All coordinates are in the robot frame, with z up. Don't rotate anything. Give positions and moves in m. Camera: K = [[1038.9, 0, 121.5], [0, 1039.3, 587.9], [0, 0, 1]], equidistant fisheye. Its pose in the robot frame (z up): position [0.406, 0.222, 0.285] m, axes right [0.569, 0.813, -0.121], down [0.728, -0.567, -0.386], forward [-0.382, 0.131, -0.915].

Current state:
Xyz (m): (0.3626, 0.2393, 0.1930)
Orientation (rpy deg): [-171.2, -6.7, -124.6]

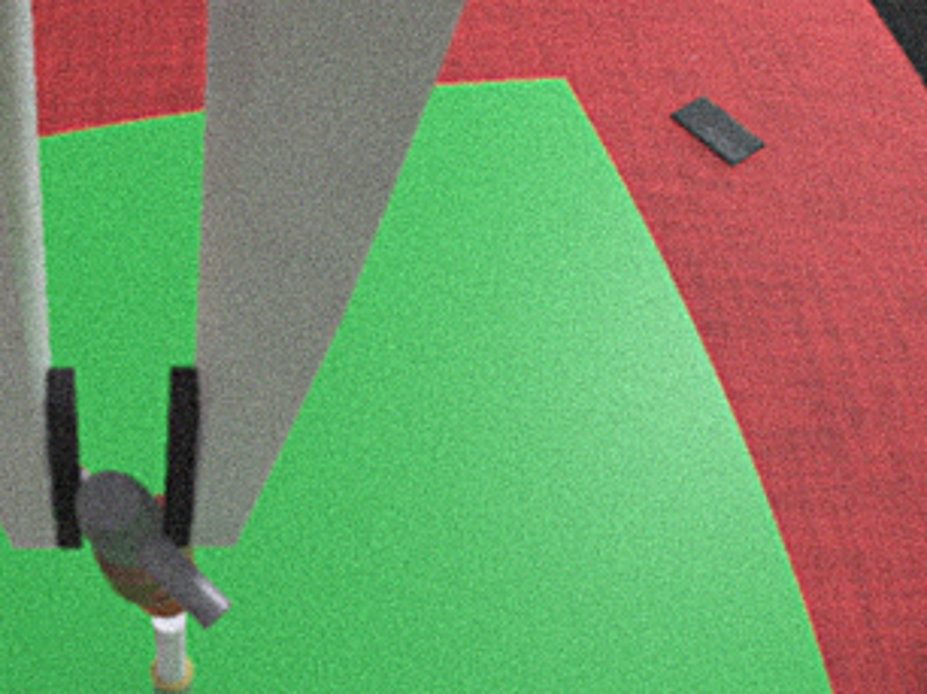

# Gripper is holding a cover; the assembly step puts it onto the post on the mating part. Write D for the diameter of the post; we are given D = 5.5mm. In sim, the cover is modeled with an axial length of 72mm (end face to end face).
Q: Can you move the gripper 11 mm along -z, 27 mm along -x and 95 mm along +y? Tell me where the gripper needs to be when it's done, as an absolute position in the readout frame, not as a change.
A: (0.3356, 0.3343, 0.1820)
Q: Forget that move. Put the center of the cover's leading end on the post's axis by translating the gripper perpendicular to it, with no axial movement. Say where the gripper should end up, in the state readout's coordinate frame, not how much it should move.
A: (0.3615, 0.2403, 0.1931)
